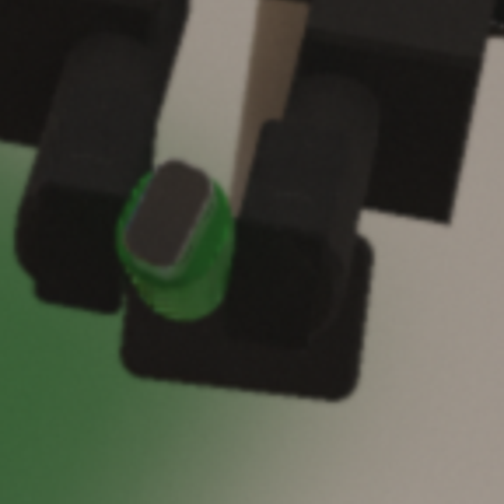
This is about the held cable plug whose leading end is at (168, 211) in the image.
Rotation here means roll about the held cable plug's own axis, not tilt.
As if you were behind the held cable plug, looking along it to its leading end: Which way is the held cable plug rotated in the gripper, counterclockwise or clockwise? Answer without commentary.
counterclockwise

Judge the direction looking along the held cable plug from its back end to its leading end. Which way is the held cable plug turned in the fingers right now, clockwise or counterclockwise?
counterclockwise

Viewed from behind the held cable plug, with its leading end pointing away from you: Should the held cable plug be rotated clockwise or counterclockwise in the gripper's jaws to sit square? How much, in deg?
16° clockwise
